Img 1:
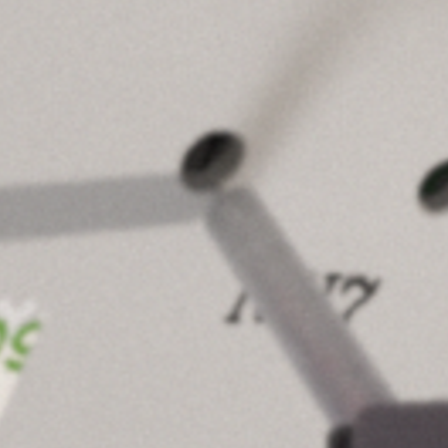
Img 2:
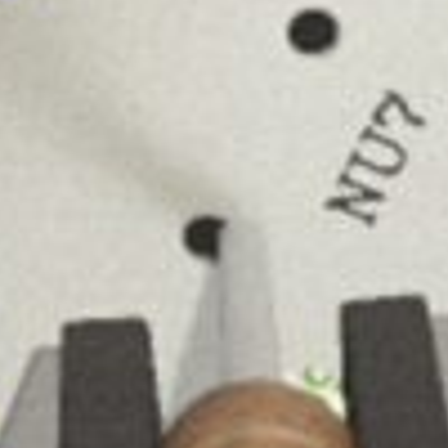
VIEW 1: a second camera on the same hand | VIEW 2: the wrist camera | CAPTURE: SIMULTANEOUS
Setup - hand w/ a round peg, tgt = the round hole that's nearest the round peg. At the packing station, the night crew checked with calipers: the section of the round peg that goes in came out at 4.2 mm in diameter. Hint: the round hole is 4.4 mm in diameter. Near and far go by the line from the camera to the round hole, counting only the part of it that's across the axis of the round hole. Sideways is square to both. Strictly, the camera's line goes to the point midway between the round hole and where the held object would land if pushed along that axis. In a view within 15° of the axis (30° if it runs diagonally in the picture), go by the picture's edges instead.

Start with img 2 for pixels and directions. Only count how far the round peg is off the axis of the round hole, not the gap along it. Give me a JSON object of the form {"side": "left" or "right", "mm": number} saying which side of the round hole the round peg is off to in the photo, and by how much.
{"side": "right", "mm": 3}
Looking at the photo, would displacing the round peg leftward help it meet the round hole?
Yes
